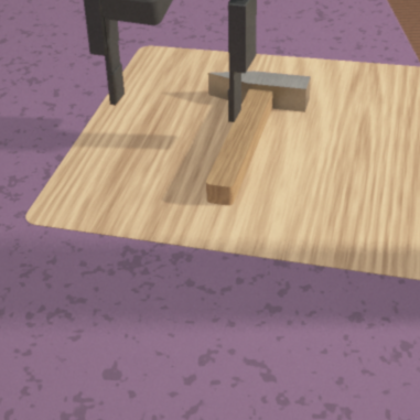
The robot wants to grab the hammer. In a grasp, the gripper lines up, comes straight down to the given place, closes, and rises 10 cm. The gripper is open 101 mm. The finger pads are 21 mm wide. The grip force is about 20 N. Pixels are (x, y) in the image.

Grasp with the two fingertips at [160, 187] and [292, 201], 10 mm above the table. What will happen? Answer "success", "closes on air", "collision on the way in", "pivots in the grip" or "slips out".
pivots in the grip
